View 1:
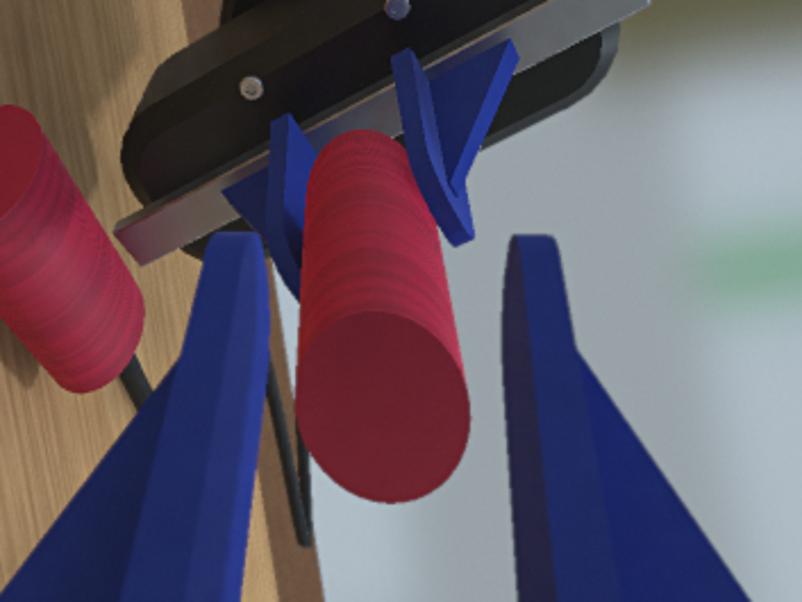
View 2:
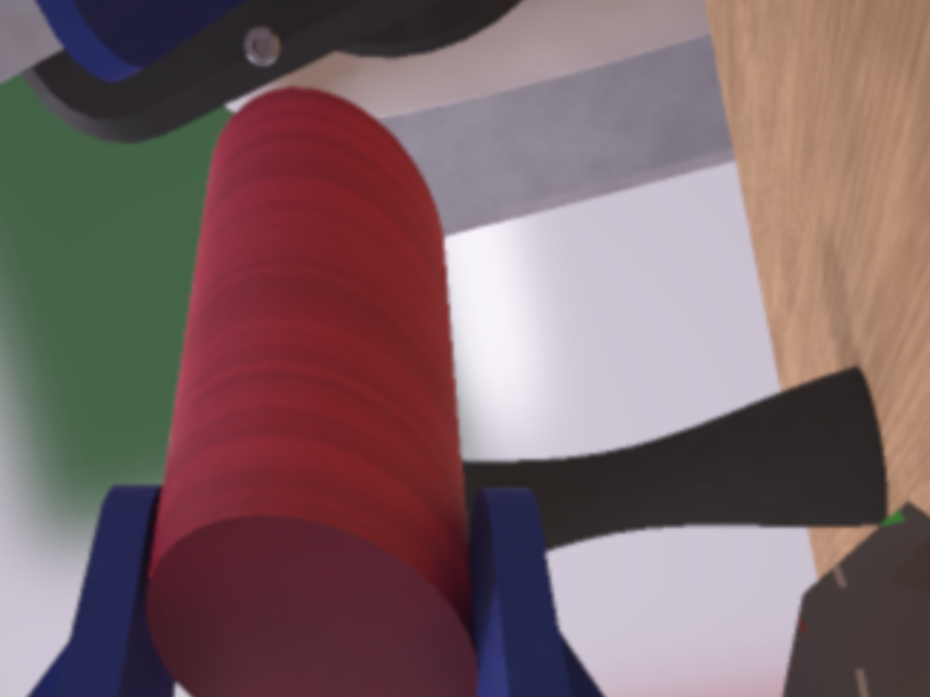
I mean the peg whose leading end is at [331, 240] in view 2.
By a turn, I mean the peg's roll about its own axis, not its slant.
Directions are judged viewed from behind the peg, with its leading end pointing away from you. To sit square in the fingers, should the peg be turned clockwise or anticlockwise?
clockwise
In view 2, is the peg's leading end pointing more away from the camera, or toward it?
away
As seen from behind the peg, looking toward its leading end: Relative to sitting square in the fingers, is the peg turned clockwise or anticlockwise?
anticlockwise
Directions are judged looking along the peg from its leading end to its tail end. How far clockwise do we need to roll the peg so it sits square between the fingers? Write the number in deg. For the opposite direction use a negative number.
-19.5
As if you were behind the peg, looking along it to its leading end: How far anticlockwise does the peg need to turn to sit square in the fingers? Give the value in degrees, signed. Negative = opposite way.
-19.5
